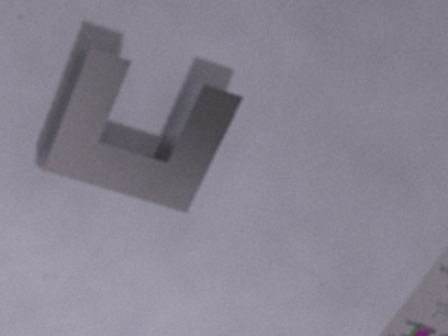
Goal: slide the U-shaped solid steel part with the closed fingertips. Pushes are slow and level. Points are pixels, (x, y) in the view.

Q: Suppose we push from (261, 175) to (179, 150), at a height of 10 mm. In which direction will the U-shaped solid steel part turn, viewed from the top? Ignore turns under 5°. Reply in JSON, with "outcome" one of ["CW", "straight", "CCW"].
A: {"outcome": "straight"}
